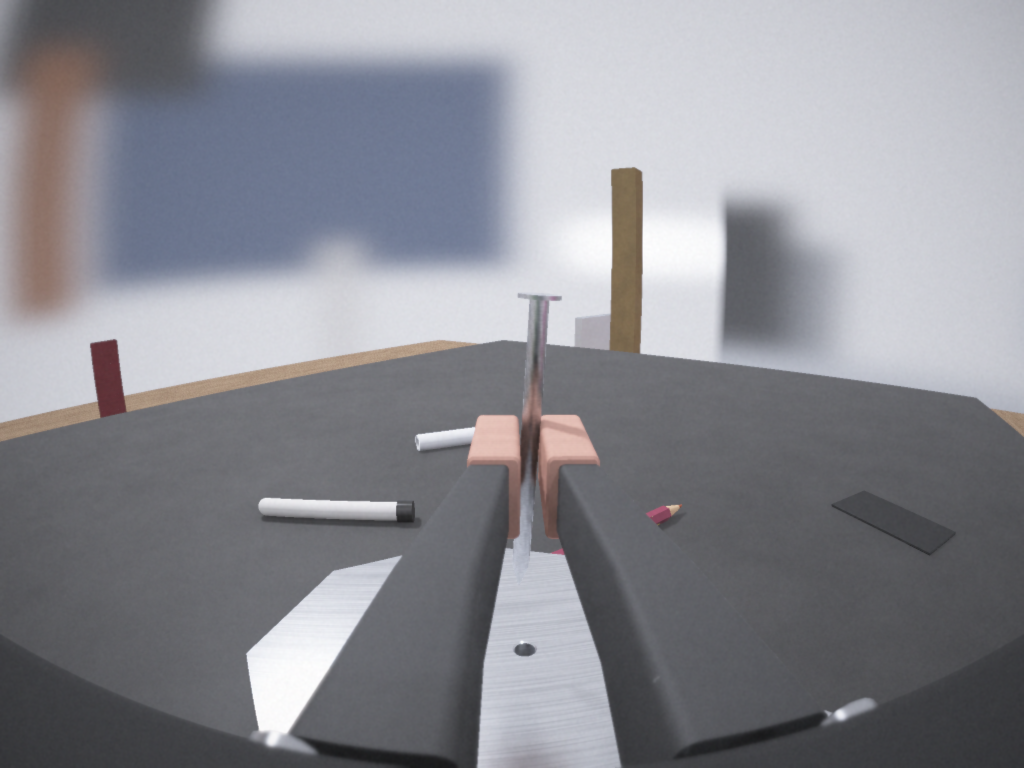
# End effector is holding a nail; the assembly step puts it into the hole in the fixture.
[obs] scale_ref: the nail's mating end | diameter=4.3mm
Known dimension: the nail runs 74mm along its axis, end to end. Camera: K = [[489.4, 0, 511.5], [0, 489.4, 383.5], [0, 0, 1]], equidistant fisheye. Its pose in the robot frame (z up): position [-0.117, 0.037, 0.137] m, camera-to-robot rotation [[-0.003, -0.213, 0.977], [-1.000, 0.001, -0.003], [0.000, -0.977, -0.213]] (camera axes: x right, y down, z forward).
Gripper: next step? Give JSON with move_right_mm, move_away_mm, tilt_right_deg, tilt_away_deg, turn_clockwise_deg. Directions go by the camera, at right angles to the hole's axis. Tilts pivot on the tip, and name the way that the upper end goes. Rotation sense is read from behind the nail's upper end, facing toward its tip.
{"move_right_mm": 1.9, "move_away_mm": 1.8, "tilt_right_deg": -3, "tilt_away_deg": 1, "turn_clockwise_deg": 0}
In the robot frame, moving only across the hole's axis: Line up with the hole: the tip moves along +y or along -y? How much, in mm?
-y, 2 mm
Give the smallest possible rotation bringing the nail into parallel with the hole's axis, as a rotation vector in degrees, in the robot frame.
[-3, 2, 0]
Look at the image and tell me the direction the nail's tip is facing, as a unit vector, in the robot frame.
[0.03, 0.06, -1.00]
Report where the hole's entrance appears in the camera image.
(524, 648)
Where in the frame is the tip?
(518, 584)
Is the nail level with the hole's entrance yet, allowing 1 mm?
no
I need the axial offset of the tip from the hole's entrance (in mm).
26 mm
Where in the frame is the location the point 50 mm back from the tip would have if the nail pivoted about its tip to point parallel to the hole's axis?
(520, 401)
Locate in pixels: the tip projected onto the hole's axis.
(525, 580)
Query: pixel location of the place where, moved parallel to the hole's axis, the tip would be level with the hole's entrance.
(518, 652)
